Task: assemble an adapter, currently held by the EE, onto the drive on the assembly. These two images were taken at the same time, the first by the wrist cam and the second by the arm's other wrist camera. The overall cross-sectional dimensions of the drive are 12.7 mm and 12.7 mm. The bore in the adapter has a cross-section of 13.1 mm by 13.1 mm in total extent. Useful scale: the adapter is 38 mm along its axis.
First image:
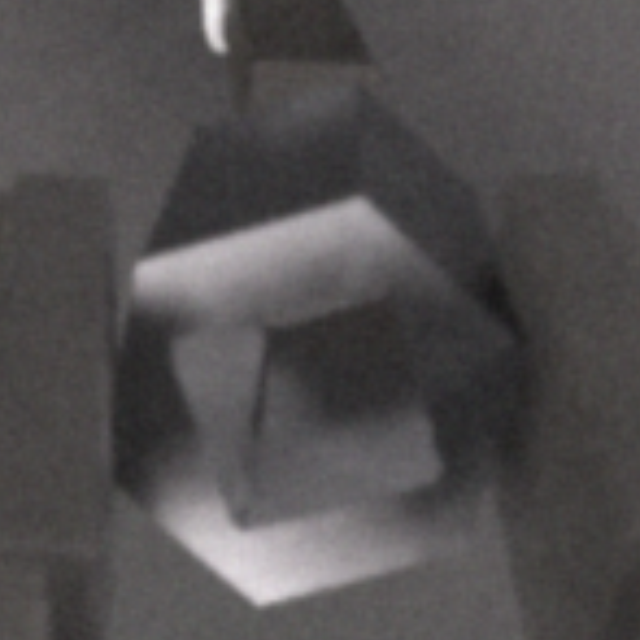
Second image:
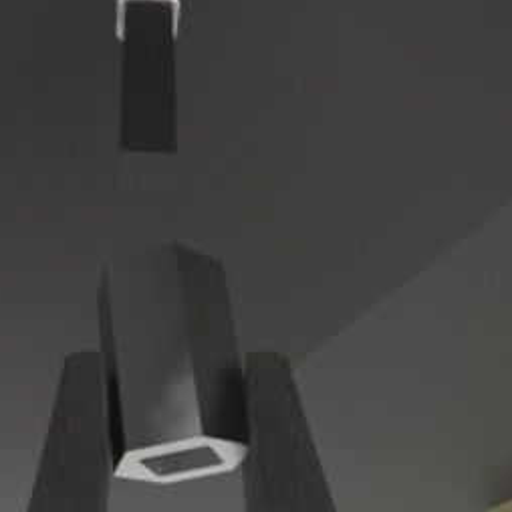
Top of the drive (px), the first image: (312, 125)
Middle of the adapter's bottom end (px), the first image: (318, 235)
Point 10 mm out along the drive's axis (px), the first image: (323, 156)
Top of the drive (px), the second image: (146, 172)
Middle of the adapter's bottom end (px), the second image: (158, 278)
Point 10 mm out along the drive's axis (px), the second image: (146, 206)
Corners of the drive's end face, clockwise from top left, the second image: (118, 150), (178, 153), (173, 192), (117, 190)
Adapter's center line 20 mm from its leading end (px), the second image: (170, 370)
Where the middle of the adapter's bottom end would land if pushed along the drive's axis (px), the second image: (157, 170)
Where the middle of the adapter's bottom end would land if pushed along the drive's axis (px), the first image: (289, 129)
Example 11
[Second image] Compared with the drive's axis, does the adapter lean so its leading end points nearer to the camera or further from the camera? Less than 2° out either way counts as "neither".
Nearer
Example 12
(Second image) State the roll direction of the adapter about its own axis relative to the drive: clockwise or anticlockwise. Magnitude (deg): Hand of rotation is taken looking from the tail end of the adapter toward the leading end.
22° anticlockwise
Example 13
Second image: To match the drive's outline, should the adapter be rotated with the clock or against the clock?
with
